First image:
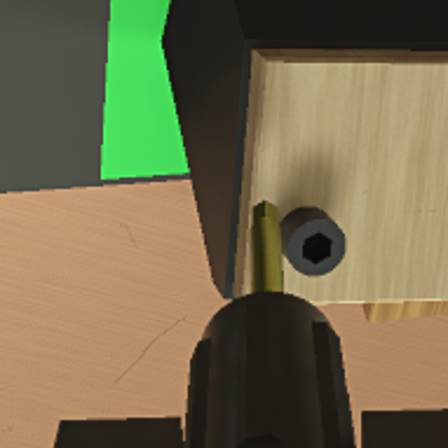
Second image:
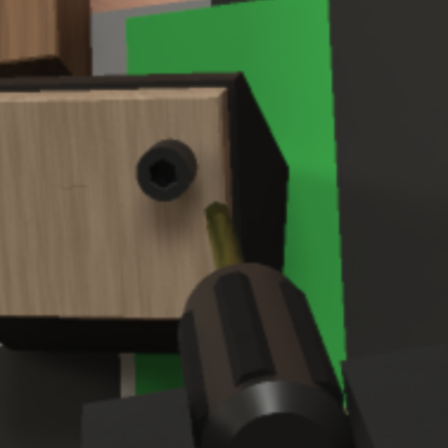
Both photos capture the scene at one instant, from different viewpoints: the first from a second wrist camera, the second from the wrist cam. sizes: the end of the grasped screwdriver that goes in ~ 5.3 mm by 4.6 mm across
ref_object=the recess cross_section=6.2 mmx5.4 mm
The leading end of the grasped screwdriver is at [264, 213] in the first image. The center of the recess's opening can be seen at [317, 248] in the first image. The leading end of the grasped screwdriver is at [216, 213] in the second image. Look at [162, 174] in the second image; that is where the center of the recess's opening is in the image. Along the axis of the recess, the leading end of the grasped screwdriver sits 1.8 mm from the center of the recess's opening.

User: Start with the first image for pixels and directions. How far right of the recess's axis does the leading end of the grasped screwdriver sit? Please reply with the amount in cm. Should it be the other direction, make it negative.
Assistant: -1.0
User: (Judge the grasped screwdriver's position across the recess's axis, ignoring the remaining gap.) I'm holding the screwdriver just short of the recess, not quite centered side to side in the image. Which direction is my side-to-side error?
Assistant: Leftward.
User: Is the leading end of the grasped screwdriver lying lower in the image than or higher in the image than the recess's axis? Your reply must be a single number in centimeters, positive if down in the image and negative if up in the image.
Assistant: -0.8
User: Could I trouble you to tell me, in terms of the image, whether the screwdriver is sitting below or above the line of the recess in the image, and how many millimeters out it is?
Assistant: Above, 8 mm
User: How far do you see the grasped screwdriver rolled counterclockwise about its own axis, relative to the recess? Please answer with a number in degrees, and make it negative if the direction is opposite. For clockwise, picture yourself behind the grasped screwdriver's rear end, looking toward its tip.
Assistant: 6
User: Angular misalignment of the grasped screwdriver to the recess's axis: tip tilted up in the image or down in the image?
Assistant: Down
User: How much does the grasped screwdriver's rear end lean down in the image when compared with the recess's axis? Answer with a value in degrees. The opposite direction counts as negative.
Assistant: -2
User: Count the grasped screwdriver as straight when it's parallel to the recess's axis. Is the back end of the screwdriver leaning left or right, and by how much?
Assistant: Left, 15°
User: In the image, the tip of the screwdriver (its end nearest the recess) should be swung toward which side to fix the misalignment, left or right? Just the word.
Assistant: left
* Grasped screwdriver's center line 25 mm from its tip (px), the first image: [266, 260]
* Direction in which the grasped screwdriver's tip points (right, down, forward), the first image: [0.00, -0.29, 0.96]
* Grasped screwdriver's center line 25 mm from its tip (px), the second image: [225, 249]
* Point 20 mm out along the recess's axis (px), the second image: [138, 199]
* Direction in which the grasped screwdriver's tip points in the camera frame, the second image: [0.00, -0.38, 0.93]
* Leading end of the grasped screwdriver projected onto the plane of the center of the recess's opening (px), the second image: [218, 210]
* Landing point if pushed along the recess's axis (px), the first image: [262, 210]
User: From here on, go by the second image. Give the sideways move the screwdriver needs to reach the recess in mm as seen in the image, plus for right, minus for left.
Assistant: -12 mm
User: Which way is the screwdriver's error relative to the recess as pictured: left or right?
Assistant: Right
